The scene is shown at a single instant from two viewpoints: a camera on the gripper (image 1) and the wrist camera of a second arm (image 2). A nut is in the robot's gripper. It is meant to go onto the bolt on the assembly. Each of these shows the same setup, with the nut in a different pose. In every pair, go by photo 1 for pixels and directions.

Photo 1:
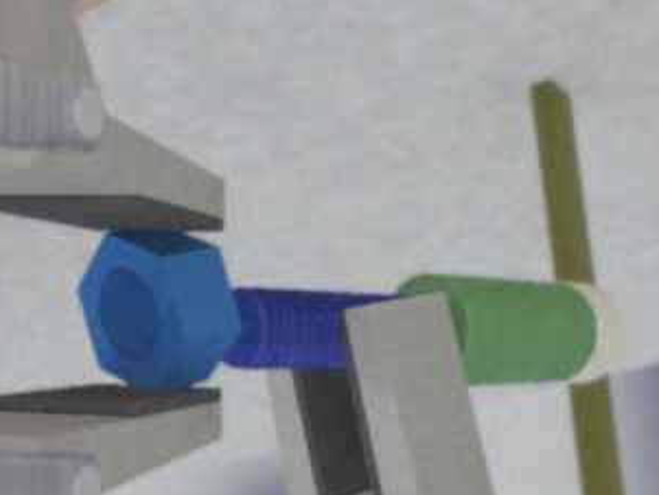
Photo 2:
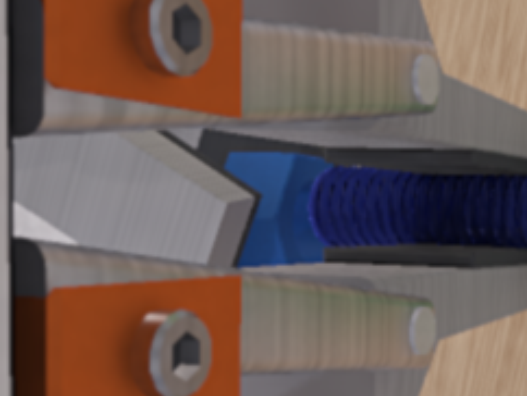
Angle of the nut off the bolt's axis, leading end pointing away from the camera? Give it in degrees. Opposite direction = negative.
1.7
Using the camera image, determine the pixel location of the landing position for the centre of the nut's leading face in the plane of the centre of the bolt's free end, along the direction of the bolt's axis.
(222, 303)

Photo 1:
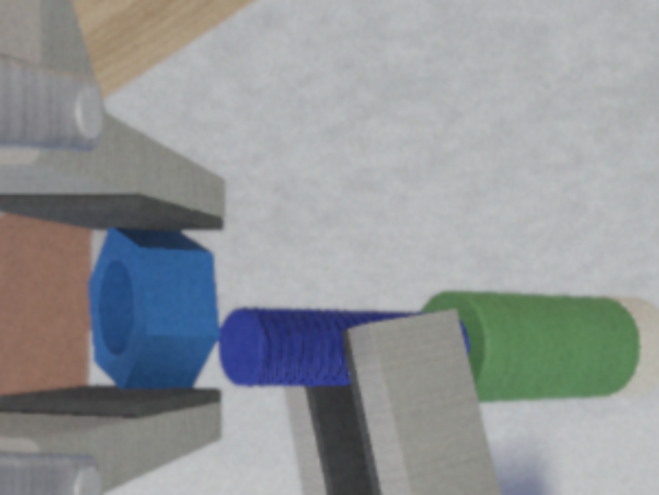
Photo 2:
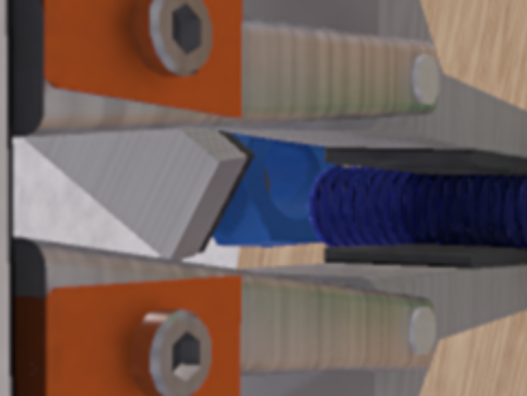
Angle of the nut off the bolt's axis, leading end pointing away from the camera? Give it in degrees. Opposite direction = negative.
-6.0
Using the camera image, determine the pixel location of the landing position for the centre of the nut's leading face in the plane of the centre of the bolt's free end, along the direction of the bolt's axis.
(251, 311)
